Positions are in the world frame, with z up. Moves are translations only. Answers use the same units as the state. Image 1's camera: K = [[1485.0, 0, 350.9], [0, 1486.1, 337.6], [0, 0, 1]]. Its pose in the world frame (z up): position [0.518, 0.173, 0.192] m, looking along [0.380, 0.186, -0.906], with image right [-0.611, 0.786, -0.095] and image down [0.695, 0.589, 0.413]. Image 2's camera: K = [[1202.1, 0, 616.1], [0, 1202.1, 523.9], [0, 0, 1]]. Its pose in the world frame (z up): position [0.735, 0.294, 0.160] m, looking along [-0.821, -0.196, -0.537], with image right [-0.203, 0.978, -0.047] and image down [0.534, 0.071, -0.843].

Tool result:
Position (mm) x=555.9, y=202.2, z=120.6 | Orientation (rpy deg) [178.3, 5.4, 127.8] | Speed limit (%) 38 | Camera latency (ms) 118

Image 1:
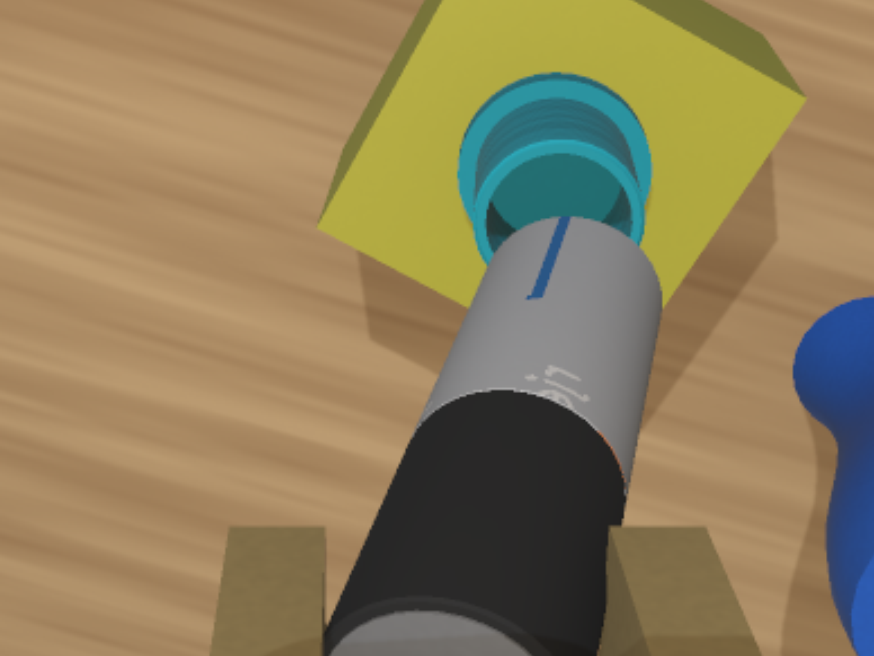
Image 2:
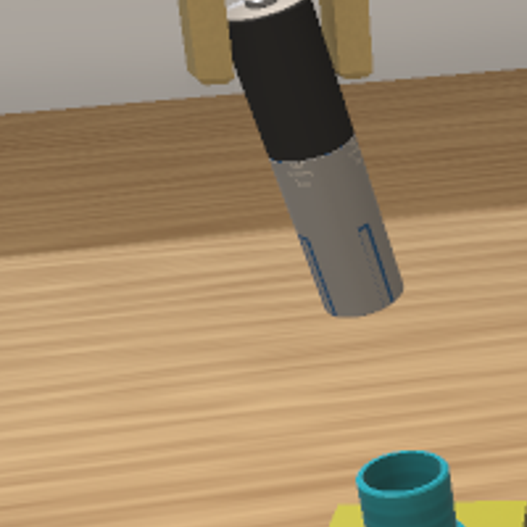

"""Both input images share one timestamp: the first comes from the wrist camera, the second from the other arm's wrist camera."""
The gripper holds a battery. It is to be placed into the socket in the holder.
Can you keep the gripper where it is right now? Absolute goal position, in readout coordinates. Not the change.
x=555.9, y=202.2, z=120.6
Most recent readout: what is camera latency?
118 ms
